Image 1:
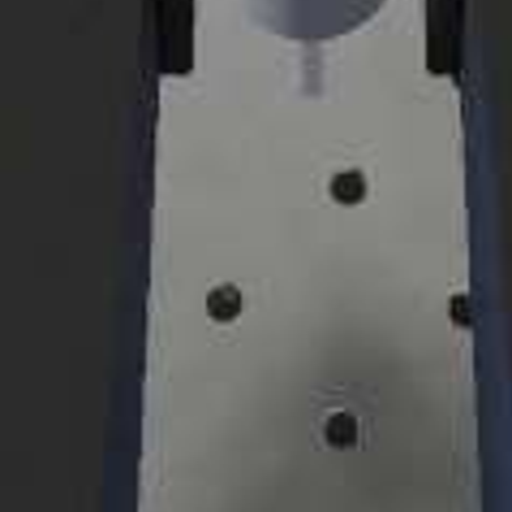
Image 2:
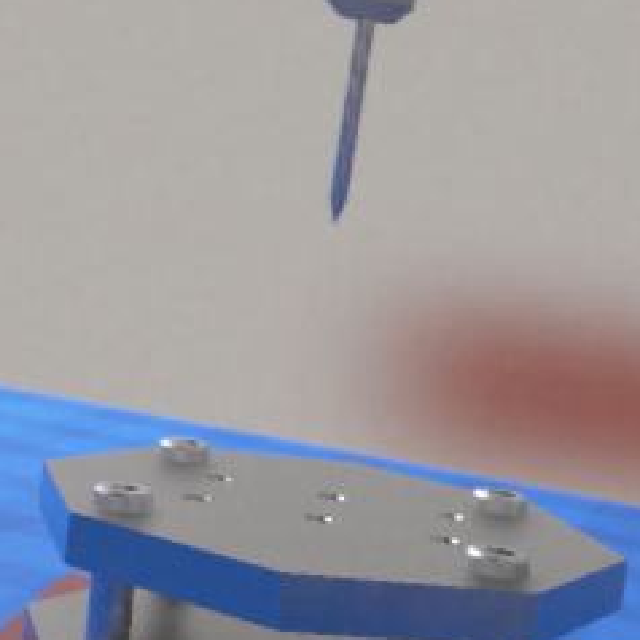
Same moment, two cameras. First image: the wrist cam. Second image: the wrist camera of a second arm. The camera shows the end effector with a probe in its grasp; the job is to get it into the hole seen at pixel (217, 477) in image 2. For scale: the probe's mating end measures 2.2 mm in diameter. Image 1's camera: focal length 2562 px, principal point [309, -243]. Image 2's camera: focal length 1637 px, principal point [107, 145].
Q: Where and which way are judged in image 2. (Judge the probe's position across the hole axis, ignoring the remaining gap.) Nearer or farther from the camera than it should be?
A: nearer

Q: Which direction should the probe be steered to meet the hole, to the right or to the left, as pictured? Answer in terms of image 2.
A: It should be steered to the left.

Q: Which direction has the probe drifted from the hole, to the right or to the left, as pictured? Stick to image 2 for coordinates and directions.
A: It has drifted to the right.

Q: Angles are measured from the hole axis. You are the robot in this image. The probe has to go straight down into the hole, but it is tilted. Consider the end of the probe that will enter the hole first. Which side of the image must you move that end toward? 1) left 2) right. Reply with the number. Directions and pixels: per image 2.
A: 2

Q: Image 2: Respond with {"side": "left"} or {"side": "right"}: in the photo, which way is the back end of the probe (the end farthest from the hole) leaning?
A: {"side": "right"}

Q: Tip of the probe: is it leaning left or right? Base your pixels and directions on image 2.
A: Left.
